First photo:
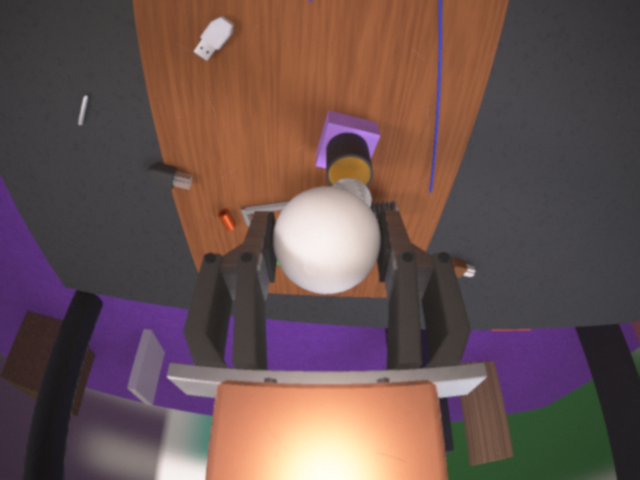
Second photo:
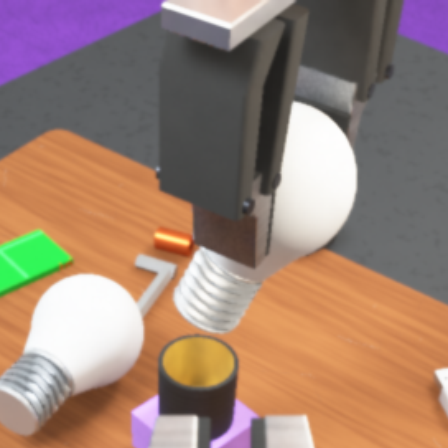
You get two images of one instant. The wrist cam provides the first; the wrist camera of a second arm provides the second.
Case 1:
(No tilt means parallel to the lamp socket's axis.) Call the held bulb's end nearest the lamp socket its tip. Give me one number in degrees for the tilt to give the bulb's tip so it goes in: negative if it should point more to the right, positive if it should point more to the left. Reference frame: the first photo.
+12.5°
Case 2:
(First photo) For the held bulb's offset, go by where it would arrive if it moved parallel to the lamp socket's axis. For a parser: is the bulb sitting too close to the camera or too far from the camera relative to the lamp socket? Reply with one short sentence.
It is too close to the camera.
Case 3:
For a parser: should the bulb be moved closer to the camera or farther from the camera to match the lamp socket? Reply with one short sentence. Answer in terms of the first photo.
It should be moved farther from the camera.
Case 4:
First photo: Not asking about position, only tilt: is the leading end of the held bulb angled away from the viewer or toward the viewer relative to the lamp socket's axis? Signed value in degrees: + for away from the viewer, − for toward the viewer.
20.5
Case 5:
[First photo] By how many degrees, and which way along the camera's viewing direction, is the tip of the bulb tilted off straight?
20.5° away from the camera
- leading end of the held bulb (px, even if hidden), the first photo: (350, 197)
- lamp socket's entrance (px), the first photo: (349, 174)
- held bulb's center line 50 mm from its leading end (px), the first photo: (329, 234)
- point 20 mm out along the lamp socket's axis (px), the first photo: (351, 193)
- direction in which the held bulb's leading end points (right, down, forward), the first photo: [0.27, -0.45, 0.85]
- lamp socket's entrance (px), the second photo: (198, 361)
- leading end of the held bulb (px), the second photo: (204, 310)
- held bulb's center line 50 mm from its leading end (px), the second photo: (271, 197)
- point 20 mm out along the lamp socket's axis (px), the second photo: (200, 321)
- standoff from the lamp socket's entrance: 24.8 mm
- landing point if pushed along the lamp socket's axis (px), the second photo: (201, 361)
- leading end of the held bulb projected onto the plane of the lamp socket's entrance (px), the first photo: (348, 173)
